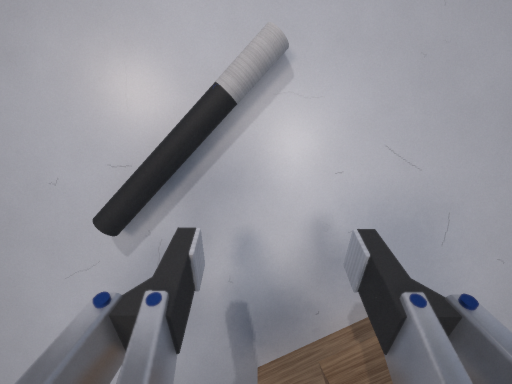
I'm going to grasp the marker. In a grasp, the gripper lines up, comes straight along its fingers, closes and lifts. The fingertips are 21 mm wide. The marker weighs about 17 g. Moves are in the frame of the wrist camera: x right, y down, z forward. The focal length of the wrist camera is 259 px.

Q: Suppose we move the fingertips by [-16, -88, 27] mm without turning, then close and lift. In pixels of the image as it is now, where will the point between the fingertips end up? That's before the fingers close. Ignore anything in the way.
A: [242, 73]

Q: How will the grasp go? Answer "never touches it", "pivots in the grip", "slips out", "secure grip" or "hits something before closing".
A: secure grip
